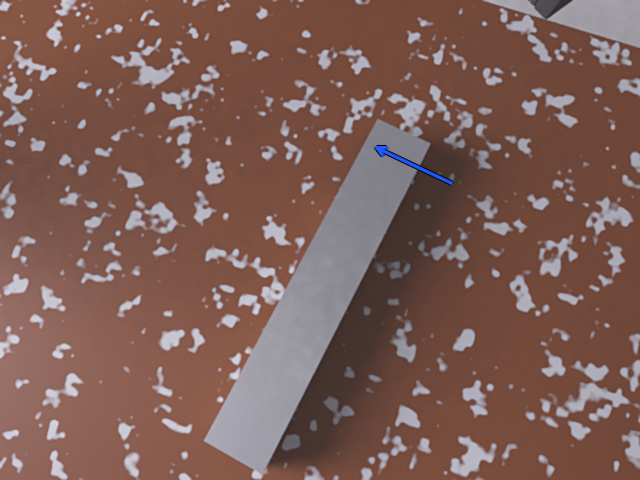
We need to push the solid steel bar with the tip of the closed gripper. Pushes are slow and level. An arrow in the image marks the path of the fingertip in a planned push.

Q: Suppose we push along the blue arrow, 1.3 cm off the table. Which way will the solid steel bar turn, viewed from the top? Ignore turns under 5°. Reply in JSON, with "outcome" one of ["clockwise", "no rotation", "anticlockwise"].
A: {"outcome": "anticlockwise"}

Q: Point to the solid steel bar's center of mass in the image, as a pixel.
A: (324, 285)
